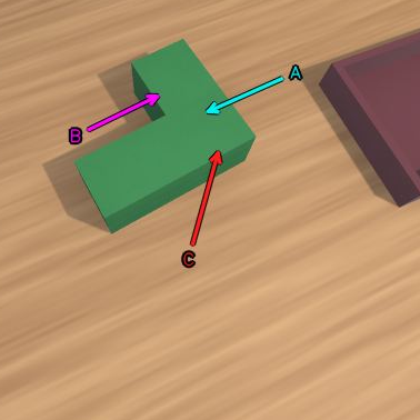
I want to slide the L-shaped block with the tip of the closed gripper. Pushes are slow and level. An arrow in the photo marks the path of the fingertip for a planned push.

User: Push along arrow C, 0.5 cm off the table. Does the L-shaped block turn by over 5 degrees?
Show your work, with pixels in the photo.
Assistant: The push goes from (192, 244) to (217, 153).
In the photo, it goes mostly up.
The center of mass is at (168, 138). Projected to the push's height, it's at (168, 146).
The push's line passes right of the center of mass.
Pushing up, right of the center of mass, turns it counterclockwise.
Answer: Yes
